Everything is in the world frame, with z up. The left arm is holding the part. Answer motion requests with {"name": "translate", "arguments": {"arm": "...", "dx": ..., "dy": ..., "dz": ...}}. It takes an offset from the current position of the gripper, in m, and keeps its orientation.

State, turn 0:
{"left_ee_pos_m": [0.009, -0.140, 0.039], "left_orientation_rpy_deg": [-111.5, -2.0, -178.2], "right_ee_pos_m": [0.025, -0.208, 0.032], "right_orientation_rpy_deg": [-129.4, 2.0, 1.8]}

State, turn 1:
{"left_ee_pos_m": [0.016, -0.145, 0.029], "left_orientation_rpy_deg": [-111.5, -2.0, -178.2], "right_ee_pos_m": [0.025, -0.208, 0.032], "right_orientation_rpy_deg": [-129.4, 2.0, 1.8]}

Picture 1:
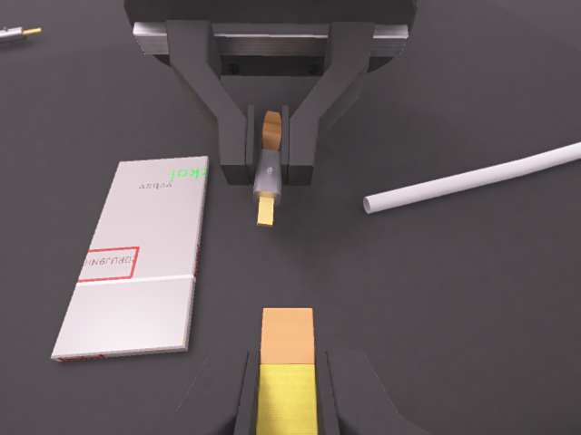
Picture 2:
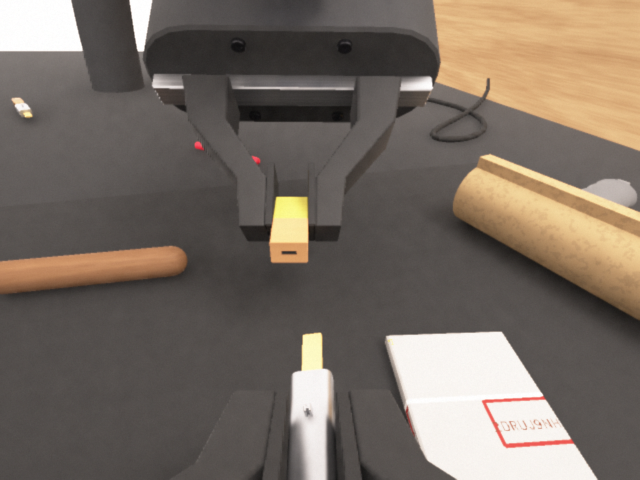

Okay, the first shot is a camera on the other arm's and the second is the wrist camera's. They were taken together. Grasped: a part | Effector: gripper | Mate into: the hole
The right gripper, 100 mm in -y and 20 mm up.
{"name": "translate", "arguments": {"arm": "right", "dx": 0.000, "dy": -0.100, "dz": 0.020}}
